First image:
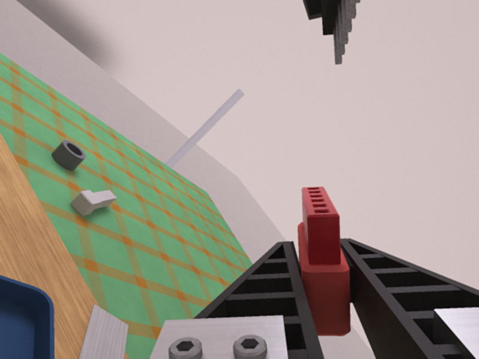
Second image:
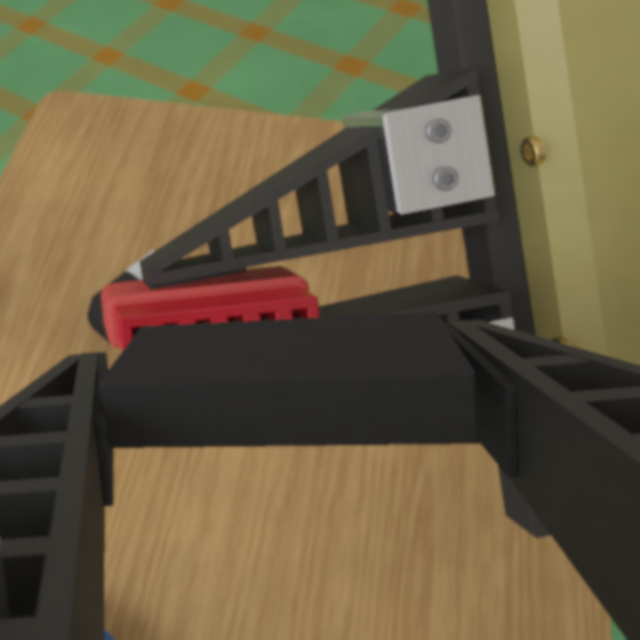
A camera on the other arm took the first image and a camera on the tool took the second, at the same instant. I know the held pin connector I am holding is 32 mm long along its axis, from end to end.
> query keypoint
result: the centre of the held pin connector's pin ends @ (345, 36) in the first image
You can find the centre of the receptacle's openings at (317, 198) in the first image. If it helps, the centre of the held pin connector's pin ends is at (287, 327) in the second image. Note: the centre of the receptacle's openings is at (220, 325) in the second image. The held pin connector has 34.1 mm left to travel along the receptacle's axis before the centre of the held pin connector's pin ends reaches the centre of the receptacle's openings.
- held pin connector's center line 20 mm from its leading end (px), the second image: (282, 374)

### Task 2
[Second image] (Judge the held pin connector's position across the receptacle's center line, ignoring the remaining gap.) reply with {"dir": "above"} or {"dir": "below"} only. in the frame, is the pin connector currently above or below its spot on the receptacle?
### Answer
{"dir": "above"}

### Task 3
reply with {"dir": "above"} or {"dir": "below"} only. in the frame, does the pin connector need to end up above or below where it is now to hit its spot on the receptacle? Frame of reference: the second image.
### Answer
{"dir": "below"}
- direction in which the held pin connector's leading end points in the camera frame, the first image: [0.02, 0.99, -0.13]
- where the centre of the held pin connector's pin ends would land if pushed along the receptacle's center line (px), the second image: (230, 281)
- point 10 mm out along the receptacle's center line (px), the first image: (315, 154)
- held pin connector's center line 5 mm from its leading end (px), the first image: (344, 14)
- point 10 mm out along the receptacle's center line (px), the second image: (233, 340)

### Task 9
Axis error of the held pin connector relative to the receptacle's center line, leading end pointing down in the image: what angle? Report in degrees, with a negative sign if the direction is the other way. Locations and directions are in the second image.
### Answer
-1

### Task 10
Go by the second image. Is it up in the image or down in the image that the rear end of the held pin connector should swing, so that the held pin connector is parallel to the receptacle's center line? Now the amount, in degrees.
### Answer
1 degree up

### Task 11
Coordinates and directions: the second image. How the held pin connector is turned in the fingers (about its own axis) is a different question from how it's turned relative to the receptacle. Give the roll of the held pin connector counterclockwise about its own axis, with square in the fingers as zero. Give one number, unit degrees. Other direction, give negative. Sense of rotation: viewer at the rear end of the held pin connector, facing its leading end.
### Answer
0
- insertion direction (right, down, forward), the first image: [0.06, 0.99, 0.14]

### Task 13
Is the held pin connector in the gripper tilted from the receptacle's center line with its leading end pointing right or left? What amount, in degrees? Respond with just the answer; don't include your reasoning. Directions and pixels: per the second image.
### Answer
16 degrees right

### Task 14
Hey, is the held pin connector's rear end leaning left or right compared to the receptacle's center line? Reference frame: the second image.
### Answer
left
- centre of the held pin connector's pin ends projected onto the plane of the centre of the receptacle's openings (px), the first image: (349, 199)
